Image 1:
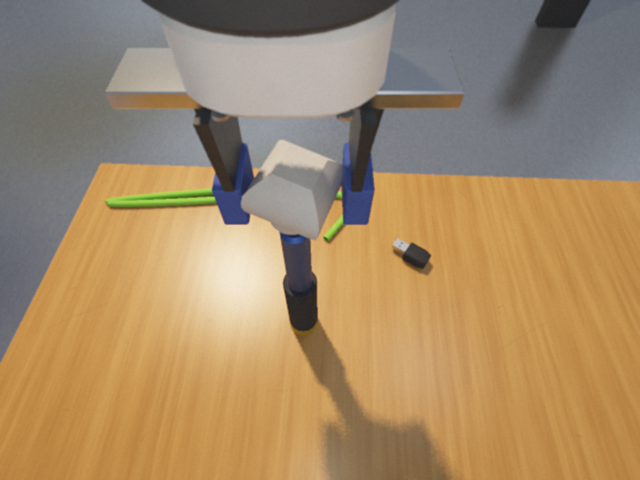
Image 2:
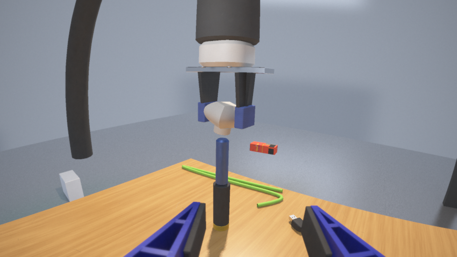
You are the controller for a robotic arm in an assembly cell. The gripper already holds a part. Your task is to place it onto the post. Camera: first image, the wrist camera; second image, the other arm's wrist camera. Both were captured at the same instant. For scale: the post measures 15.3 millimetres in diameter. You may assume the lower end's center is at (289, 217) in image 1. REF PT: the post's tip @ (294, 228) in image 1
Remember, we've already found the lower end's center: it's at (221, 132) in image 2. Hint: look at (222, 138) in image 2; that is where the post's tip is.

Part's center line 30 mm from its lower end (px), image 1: (299, 173)
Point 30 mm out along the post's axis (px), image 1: (290, 187)
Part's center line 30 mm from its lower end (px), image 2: (226, 107)
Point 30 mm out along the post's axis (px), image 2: (223, 113)
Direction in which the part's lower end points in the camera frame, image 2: [-0.19, 0.92, 0.33]
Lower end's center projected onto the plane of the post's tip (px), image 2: (221, 138)
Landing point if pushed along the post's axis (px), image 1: (290, 227)

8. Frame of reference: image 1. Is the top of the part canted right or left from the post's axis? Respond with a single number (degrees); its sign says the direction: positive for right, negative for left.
11

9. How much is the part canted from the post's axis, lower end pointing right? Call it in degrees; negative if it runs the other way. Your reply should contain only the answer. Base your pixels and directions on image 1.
-11

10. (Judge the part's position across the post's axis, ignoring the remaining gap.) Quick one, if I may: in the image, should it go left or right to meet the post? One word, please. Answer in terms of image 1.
right

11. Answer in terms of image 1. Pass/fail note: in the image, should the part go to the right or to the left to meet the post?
To the right

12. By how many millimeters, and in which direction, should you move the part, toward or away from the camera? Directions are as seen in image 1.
1 mm toward the camera

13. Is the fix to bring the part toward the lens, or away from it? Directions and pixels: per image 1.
Toward the lens, 1 mm.

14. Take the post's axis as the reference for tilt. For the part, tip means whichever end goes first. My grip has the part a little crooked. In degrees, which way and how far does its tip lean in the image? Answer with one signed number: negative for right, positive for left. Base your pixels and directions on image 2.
9°

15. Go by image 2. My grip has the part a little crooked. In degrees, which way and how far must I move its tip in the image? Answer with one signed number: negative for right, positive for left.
-9°
